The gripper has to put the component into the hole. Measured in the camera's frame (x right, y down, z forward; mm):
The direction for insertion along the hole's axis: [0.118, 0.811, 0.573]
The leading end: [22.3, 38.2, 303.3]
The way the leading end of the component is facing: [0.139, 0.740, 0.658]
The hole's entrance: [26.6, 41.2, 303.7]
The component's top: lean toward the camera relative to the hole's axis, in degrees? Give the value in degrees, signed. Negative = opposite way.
+6
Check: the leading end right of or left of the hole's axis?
left
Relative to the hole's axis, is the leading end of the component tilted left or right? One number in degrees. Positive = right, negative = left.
+1
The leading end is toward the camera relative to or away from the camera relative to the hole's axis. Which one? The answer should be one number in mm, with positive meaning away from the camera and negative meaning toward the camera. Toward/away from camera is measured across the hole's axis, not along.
+1.4
